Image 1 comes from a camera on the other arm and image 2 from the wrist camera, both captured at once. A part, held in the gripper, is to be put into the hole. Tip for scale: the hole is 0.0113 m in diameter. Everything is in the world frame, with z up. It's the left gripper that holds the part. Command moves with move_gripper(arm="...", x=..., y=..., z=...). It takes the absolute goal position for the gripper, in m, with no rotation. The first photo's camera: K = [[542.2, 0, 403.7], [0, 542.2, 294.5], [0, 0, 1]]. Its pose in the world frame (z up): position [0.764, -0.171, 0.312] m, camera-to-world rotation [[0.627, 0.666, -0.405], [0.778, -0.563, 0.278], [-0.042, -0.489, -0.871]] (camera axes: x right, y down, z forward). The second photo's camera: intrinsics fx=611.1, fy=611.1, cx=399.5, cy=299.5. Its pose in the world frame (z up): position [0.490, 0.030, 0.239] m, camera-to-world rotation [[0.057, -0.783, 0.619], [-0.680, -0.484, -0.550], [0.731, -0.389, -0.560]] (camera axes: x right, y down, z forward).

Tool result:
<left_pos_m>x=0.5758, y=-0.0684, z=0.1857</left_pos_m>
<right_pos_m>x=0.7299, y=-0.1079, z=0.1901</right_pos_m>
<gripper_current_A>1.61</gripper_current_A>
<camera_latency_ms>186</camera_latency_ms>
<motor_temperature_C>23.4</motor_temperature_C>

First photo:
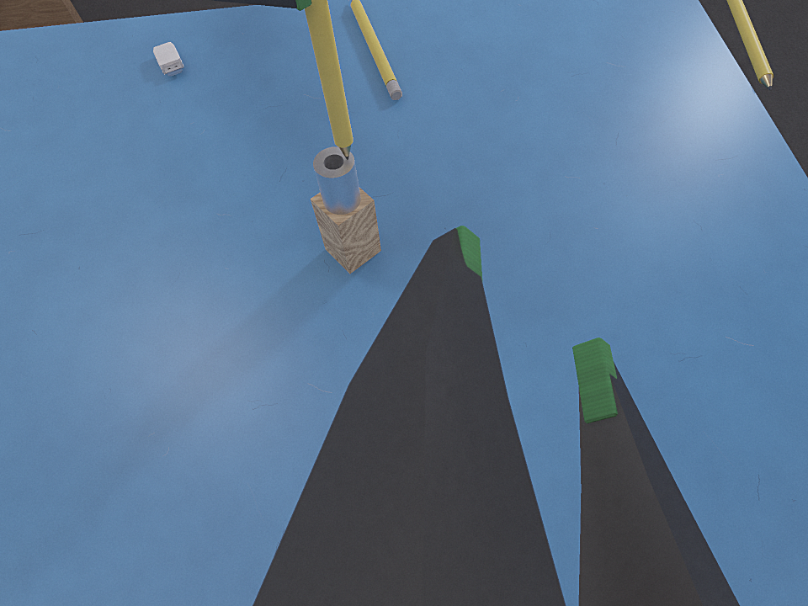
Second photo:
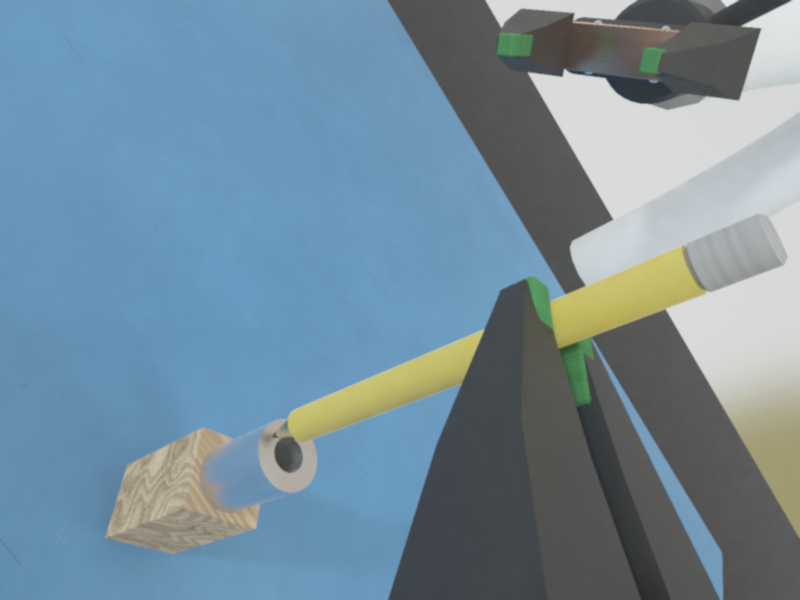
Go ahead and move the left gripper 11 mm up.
move_gripper(arm="left", x=0.5758, y=-0.0684, z=0.1967)
